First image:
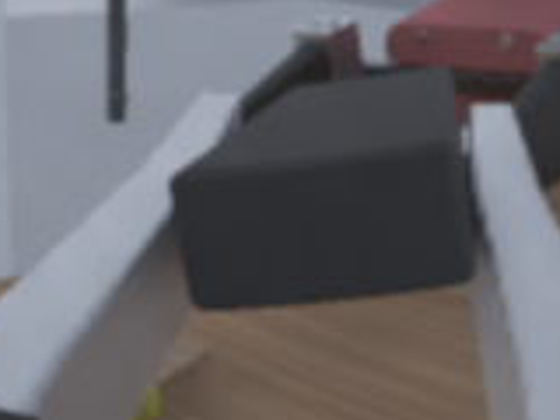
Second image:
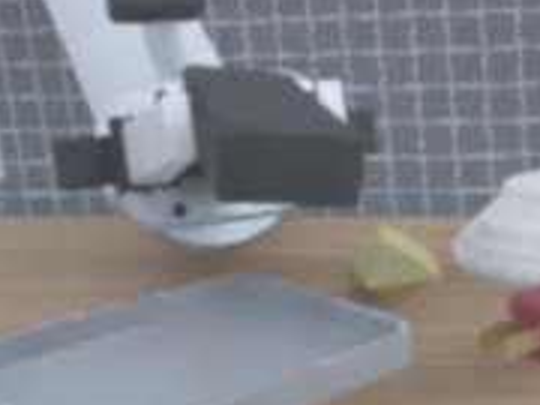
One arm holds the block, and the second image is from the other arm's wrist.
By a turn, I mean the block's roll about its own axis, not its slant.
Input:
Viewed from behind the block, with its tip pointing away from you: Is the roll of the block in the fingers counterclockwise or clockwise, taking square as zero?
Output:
Counterclockwise
